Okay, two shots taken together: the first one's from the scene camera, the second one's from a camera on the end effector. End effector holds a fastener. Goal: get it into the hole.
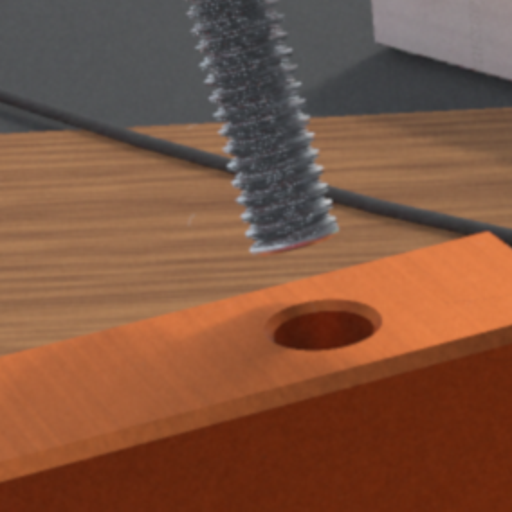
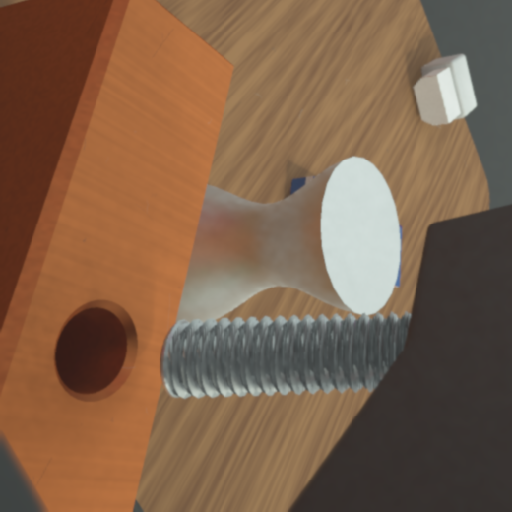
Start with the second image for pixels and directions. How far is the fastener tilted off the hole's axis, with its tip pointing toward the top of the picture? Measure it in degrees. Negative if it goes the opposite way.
0.9
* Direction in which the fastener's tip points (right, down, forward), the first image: [0.25, 0.97, 0.06]
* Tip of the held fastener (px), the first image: [295, 243]
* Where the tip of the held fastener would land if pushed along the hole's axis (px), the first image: [301, 302]
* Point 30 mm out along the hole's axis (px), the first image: [298, 56]
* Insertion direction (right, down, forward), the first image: [0.08, 0.94, 0.33]
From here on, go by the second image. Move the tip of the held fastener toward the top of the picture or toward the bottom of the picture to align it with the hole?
Up
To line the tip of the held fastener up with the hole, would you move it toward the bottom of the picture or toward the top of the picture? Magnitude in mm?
1.6 mm up
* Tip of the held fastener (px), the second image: [176, 358]
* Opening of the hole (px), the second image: [98, 349]
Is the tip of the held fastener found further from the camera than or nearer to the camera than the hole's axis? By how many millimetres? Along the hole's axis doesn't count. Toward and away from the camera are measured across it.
6.0 mm further
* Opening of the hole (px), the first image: [323, 324]
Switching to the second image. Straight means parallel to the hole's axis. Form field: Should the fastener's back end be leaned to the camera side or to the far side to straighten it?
The back end should be leaned 18.3° to the camera side.
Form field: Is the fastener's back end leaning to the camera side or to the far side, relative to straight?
The back end leans 18.3° to the far side.
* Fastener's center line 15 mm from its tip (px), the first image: [259, 106]
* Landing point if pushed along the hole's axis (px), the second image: [135, 360]
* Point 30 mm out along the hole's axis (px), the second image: [301, 338]
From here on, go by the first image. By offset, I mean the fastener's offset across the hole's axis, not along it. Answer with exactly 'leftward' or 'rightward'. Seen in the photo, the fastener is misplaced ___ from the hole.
leftward
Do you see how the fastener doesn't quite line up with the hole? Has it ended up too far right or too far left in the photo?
It's ended up too far left.
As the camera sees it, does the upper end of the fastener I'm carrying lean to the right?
No
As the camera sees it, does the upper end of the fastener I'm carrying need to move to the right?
Yes
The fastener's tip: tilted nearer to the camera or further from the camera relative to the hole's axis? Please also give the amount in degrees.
15.7 degrees nearer
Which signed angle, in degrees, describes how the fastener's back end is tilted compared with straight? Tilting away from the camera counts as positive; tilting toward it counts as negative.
+15.7°
